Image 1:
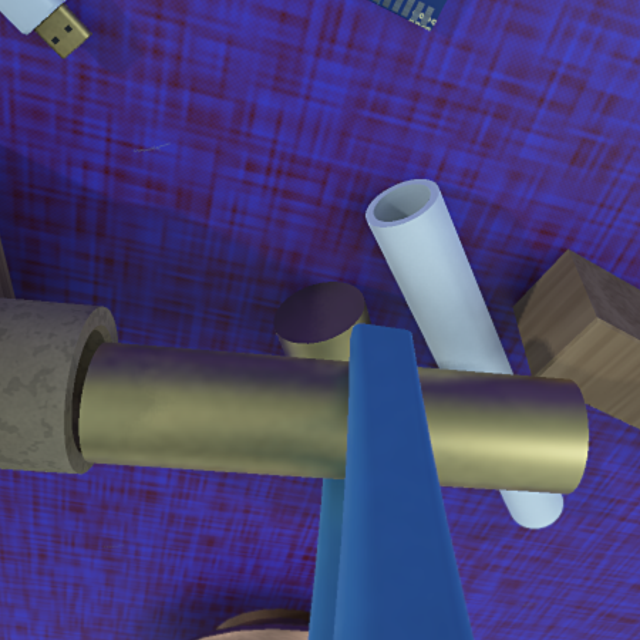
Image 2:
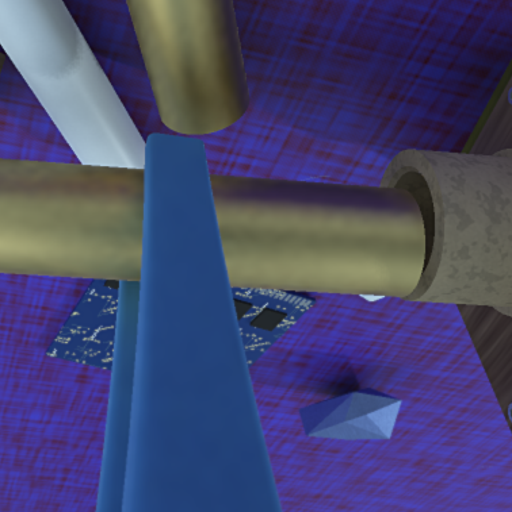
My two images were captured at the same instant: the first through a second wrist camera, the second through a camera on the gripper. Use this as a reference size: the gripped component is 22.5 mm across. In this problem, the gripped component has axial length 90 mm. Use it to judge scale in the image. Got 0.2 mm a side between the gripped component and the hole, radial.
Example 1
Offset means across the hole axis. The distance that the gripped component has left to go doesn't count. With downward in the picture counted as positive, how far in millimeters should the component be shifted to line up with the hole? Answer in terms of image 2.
-4.0 mm
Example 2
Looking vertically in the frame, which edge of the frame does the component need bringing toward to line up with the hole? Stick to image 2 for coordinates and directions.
The top edge
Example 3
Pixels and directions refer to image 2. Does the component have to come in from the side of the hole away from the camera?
No
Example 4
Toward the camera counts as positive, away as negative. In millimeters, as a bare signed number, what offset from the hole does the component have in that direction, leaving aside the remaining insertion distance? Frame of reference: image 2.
2.0
